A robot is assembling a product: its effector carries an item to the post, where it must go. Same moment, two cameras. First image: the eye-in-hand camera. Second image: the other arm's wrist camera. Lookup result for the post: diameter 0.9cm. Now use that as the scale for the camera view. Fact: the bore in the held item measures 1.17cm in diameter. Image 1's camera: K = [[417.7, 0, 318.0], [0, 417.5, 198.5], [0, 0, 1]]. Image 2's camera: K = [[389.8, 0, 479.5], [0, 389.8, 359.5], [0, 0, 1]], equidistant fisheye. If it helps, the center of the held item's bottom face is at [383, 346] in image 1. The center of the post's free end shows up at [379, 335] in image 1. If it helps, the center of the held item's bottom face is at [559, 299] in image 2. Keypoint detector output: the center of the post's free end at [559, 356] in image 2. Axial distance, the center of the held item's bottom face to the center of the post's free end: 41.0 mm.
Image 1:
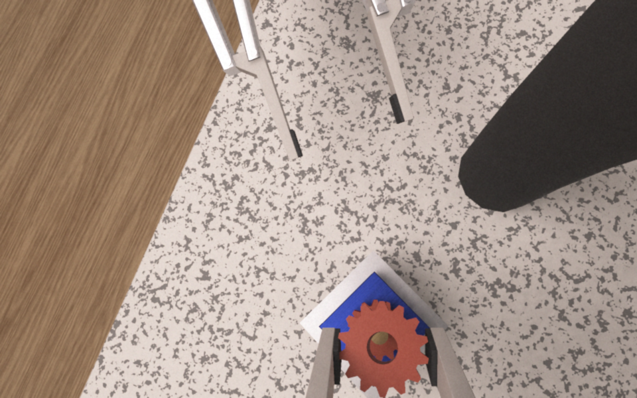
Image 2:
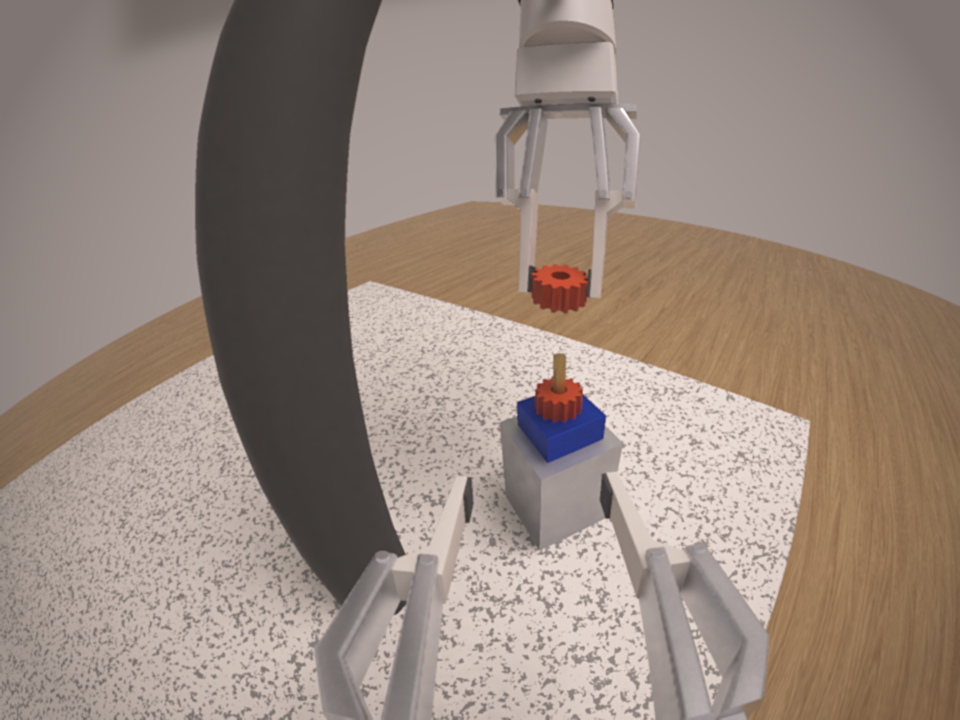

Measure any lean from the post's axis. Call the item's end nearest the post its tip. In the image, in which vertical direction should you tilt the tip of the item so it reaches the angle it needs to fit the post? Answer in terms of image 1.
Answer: Up
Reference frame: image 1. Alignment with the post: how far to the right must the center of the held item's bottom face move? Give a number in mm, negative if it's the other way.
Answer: 0
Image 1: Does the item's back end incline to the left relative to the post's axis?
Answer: Yes
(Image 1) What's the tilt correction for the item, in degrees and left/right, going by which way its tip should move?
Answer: 5° left
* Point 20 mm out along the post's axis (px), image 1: [381, 339]
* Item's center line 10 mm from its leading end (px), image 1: [382, 347]
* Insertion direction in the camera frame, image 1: [0.10, 0.21, 0.97]
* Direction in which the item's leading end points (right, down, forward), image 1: [0.19, 0.30, 0.94]
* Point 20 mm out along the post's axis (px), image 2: [559, 329]
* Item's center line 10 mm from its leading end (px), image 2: [560, 284]
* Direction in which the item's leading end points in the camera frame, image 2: [0.05, 0.79, 0.61]
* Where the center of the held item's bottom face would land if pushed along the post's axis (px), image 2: [559, 356]
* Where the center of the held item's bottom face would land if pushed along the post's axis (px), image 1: [379, 336]
